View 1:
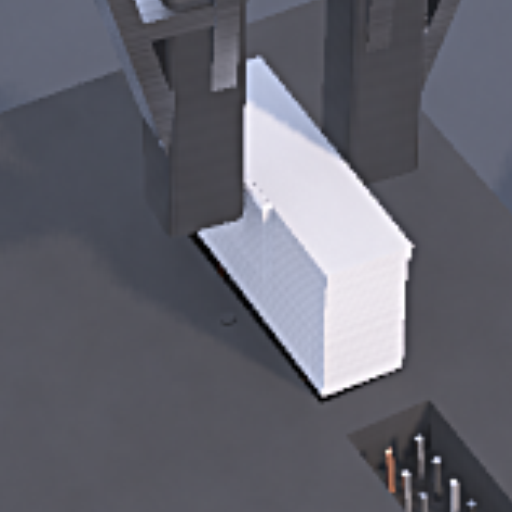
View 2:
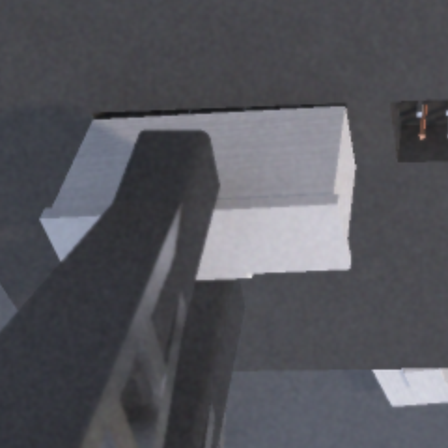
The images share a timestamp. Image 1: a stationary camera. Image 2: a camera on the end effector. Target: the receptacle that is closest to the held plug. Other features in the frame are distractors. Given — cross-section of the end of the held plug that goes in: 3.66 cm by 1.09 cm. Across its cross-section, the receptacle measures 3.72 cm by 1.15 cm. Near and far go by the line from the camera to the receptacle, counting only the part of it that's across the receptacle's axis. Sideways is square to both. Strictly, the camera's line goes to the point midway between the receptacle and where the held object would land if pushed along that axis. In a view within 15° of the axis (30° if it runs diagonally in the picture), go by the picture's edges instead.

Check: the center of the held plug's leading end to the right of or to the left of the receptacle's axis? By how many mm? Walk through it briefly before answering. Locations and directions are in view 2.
Leading end at (227, 142), receptacle at (226, 138)
Gap along the axis ≈ 0.9 mm
Pushed straight in, it lands at (228, 138)
Its miss has a component of 1.3 px right
Scale that way ≈ 6.98 px/mm
Offset = 1.3 / 6.98 = 0.2 mm
Answer: 0.2 mm right
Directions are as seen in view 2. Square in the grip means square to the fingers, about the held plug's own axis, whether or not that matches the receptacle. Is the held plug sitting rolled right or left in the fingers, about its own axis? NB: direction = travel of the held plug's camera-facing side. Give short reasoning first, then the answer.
Across its leading end, its midline runs from (105, 148) to (350, 135)
Square in the fingers, that would run from (102, 141) to (351, 143)
So it's rolled about 4° left
Answer: left
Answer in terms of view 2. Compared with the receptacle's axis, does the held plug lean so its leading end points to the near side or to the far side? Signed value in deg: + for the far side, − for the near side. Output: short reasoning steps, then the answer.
If it were straight, the held plug would be seen about 43° from end-on
It's seen about 39° from end-on
Its tail end leans 43 - 39 = 4° to the near side, so its leading end points to the far side
Answer: 4
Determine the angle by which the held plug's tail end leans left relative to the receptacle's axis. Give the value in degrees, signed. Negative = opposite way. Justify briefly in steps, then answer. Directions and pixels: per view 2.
Leading end at (227, 142)
10 mm back along its center line: (214, 186)
If it were straight, that would be at (213, 189)
The difference has a component of 0.2 px right
At about 7.4 px/mm, that's 0.2 / 7.4 = 0.0 mm
Its tail end leans asin(0.0 / 10) = 0° that way
Answer: 0
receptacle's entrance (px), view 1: (289, 294)
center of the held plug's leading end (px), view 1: (290, 290)
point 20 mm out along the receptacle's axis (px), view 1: (279, 178)
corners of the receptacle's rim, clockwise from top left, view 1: (178, 223), (260, 191), (403, 368), (320, 403)
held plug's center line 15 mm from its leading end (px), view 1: (291, 203)
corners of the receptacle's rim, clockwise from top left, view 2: (91, 112), (345, 103), (356, 164), (117, 171)
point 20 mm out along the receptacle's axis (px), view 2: (198, 236)
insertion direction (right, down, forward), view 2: [0.04, -0.74, 0.67]
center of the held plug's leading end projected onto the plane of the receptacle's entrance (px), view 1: (291, 295)
